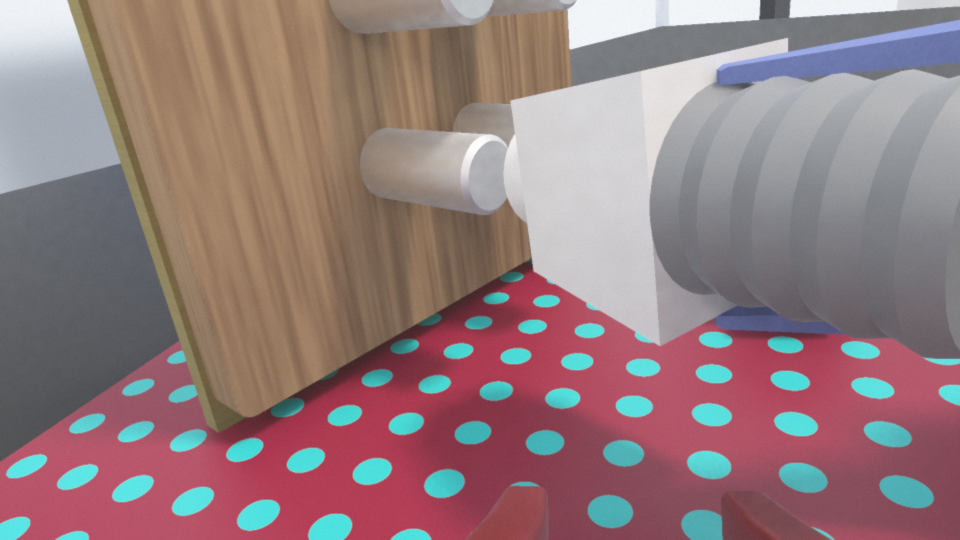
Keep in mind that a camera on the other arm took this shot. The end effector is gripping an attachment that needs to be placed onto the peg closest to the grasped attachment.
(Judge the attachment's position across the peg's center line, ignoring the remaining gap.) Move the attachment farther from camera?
Yes

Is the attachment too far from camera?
No

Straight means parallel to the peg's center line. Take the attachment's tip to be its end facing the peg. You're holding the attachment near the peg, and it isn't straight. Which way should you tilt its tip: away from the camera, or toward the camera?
toward

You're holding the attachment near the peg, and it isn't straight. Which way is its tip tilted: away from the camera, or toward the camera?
away

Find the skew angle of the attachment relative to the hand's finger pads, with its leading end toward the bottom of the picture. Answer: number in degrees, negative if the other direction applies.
2.9

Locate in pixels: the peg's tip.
x=492, y=175

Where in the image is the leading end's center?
x=551, y=170

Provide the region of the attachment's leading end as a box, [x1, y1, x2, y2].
[503, 109, 595, 228]

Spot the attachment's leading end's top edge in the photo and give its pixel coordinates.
x=559, y=110

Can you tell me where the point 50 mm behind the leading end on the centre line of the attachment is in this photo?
x=711, y=188

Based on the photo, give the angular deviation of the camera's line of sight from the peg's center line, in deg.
49.7°

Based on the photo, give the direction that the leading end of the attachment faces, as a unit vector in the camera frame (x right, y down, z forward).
[-0.55, -0.20, 0.81]

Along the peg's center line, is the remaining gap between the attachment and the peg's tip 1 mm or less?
no

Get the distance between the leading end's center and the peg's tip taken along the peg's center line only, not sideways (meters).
0.024 m

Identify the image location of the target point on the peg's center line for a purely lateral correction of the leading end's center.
x=560, y=184

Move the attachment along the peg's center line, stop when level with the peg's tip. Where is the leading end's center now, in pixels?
x=481, y=163

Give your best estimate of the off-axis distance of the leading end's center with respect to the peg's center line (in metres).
0.006 m
